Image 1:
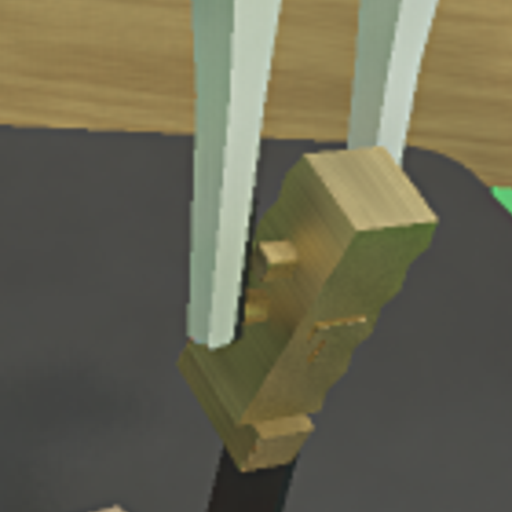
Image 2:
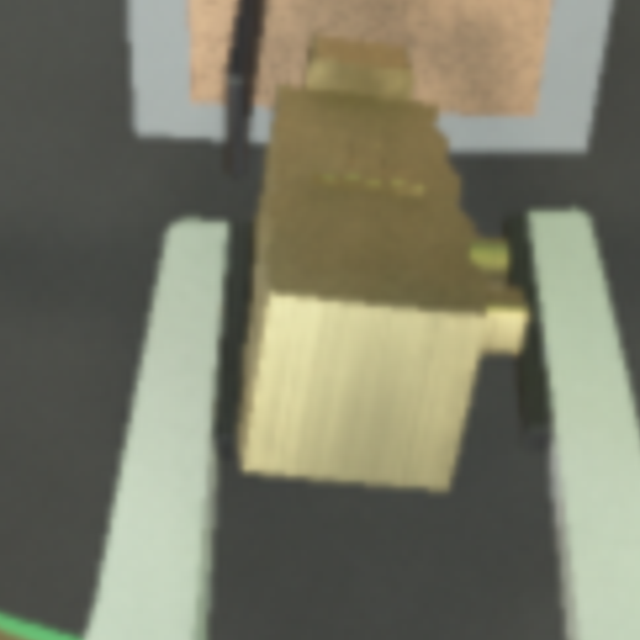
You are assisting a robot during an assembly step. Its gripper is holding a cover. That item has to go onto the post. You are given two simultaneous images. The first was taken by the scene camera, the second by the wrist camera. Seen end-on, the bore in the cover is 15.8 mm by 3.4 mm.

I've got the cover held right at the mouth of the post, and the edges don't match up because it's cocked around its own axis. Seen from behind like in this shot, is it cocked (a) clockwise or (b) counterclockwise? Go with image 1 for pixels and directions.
a

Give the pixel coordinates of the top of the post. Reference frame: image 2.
[233, 131]

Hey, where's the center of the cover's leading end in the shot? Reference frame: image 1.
[232, 412]

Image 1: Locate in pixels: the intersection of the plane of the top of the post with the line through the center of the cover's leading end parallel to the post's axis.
[227, 432]

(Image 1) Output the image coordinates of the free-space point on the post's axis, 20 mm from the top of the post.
[297, 305]

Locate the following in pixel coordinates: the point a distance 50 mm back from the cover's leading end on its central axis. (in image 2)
[361, 379]

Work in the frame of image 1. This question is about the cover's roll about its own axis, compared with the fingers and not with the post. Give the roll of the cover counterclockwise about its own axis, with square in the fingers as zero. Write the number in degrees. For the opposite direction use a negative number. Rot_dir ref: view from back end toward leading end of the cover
-10

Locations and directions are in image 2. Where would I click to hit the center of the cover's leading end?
[344, 139]

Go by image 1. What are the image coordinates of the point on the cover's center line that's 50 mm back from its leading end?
[363, 199]

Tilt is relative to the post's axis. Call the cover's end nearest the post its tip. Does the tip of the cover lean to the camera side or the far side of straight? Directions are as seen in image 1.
It leans to the far side, by 14°.

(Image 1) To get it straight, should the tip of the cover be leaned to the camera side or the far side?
Lean it 14° to the camera side.

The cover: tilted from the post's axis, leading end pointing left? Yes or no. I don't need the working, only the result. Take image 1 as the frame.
yes

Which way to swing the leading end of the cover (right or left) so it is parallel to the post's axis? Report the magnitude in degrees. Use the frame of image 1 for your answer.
right, 13°

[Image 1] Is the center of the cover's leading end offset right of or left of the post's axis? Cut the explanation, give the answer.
left

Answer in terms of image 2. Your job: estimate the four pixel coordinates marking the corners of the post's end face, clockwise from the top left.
[228, 84], [238, 84], [239, 176], [229, 175]

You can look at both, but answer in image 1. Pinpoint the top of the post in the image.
[270, 409]

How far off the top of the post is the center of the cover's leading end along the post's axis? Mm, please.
4 mm

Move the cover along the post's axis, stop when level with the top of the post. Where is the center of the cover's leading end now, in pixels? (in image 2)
[345, 116]

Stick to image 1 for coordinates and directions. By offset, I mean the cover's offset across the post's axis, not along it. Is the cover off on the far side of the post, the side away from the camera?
No

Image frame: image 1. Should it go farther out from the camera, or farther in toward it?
Farther out from the camera, 11 mm.

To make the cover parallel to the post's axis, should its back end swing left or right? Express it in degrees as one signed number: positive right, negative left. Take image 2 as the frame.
-1

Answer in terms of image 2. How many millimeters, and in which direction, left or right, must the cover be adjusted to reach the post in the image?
12 mm, left

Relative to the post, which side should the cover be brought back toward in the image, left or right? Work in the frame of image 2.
Left
